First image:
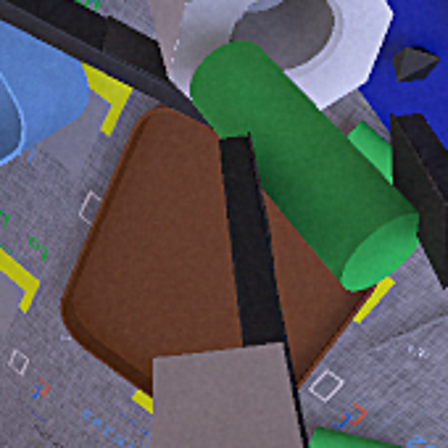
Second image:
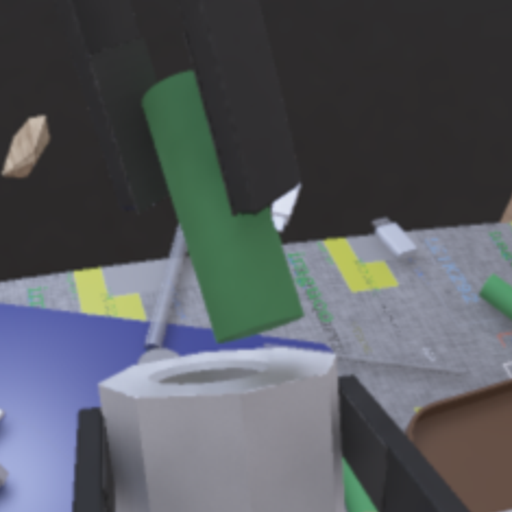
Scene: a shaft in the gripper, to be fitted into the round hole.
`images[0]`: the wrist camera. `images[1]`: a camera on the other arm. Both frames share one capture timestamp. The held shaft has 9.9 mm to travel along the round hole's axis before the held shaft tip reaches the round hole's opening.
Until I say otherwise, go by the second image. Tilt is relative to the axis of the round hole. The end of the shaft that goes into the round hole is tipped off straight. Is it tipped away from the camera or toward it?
toward

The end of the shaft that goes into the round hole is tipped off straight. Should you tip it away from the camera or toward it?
away

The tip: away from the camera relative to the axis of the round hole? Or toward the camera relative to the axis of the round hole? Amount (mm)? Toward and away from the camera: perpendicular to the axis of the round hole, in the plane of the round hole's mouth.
Toward, 11.4 mm

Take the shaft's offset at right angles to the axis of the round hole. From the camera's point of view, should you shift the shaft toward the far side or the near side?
The far side

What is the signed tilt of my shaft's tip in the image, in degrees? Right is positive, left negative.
11°

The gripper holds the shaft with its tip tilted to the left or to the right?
The tip is tilted to the right.
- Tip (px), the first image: (228, 77)
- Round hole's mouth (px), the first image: (287, 36)
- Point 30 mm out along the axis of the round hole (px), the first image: (327, 121)
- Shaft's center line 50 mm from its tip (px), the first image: (361, 227)
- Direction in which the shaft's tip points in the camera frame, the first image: [-0.55, -0.57, 0.61]
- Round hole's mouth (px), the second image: (208, 371)
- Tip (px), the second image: (260, 329)
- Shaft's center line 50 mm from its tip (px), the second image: (192, 119)
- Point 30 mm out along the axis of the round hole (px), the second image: (195, 241)
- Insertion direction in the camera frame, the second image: [0.11, 0.98, 0.14]
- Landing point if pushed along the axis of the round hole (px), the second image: (264, 375)
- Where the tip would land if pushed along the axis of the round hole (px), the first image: (218, 50)

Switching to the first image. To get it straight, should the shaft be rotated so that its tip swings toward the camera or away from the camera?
Away from the camera
